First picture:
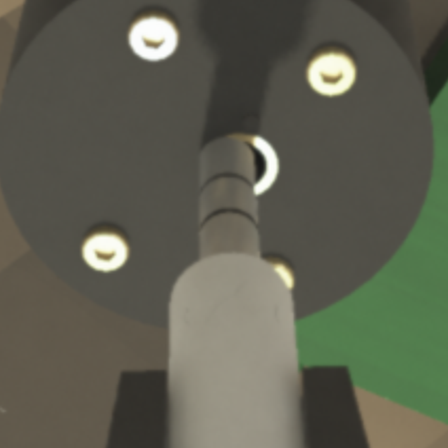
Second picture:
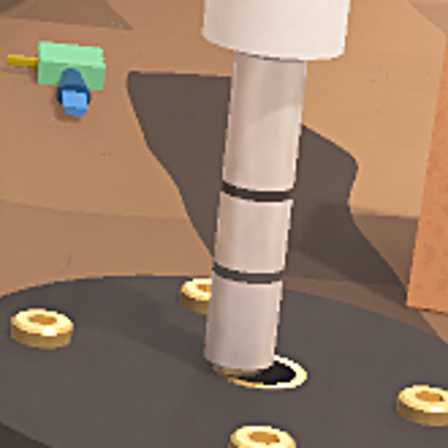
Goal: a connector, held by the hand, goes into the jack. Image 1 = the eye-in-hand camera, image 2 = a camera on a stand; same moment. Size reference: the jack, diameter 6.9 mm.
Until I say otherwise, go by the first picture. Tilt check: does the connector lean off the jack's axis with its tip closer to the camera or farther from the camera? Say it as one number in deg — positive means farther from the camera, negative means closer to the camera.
2
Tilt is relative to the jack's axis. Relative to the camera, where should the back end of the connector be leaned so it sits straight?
Away from the camera
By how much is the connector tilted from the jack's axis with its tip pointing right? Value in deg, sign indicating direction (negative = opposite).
-1
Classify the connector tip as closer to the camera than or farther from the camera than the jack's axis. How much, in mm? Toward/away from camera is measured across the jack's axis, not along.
1.4 mm closer
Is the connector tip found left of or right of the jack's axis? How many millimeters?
1.5 mm left
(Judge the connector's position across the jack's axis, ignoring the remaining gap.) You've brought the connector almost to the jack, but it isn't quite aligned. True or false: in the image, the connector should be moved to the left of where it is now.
False
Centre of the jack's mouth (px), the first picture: [239, 165]
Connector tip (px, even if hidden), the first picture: [226, 157]
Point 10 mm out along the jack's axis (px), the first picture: [239, 213]
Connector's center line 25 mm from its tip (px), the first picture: [230, 276]
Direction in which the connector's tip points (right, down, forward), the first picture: [-0.03, -0.50, 0.86]
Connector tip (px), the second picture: [237, 367]
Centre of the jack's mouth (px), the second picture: [258, 370]
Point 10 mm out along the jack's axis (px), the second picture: [272, 267]
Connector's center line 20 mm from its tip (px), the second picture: [260, 153]
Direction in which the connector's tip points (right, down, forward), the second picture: [-0.14, 0.93, 0.35]
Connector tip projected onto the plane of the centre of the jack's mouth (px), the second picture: [237, 370]
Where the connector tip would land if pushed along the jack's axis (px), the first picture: [226, 155]
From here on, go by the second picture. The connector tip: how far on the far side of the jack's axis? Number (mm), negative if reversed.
-0.6
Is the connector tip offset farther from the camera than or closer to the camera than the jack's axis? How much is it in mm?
0.6 mm closer
